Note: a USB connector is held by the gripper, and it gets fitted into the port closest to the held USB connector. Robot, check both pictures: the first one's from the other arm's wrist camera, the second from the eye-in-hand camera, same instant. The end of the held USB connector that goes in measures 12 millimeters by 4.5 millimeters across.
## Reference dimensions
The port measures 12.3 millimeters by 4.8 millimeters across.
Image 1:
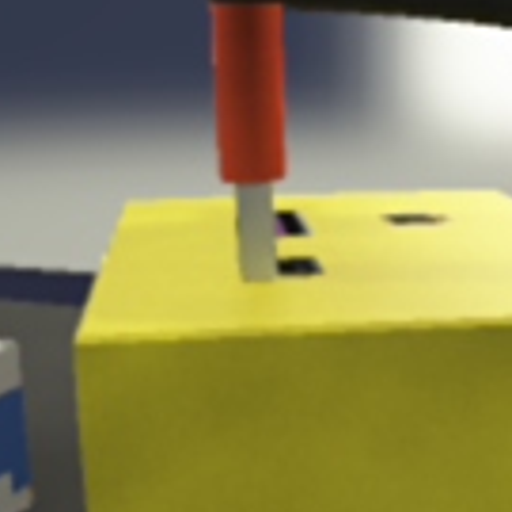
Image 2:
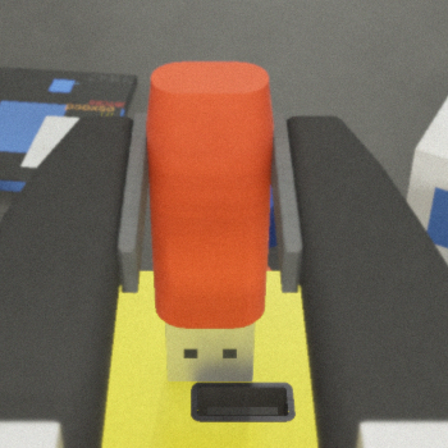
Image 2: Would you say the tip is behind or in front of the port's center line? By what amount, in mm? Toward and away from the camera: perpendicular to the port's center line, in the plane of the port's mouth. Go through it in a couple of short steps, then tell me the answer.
Image 2: tip at (210, 370), port at (242, 401)
Image 1: tip at (257, 272), port at (295, 266)
Let g be the gap along the axis, d the offset away from image 2's camera, and s the offset to the right in image 2
s ≈ -4.6 mm
In image 2 it looks 4.0 mm out along the axis: 0.62 g + 0.79 d + 0.02 s = 4.0
In image 1 it looks -0.6 mm out along the axis: 0.98 g - 0.01 d + 0.18 s = -0.6
Solving: g = 0.3 mm, d = 5.0 mm
Answer: 5.0 mm behind

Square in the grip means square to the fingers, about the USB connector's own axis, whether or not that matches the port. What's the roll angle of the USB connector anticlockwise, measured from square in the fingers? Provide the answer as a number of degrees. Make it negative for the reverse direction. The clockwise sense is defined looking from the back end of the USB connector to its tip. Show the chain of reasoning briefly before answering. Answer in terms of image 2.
Across its tip, its midline runs from (167, 370) to (252, 370)
Square in the fingers, that would run from (167, 370) to (252, 370)
So it's rolled about 0°
Answer: 0

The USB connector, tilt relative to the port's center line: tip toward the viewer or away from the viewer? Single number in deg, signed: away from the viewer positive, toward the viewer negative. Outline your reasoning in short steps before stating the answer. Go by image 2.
Tip at (210, 370)
30 mm back along its center line: (209, 199)
If it were straight, that would be at (210, 205)
The difference has a component of 6.1 px away from the viewer
At about 5.18 px/mm, that's 6.1 / 5.18 = 1.2 mm
Its back end leans asin(1.2 / 30) = 2° that way, so its tip points toward the viewer
Answer: -2

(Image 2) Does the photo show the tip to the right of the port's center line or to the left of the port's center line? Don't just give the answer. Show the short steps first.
Tip at (210, 370), port at (242, 401)
Gap along the axis ≈ 0.2 mm
Pushed straight in, it lands at (210, 371)
Its miss has a component of 32.8 px to the left
Scale that way ≈ 7.19 px/mm
Offset = 32.8 / 7.19 = 4.6 mm
Answer: Left

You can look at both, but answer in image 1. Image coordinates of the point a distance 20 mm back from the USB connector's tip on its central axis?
(248, 112)

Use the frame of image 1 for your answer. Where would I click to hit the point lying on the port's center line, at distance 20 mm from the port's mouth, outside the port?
(293, 111)

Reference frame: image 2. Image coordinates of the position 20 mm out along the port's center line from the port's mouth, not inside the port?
(245, 296)

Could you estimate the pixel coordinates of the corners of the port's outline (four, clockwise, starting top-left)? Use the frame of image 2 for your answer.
(197, 387), (286, 387), (288, 416), (197, 416)

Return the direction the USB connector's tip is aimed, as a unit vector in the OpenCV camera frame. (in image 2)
[0.00, 0.84, 0.54]

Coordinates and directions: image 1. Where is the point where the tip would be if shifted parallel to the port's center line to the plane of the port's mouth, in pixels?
(257, 274)
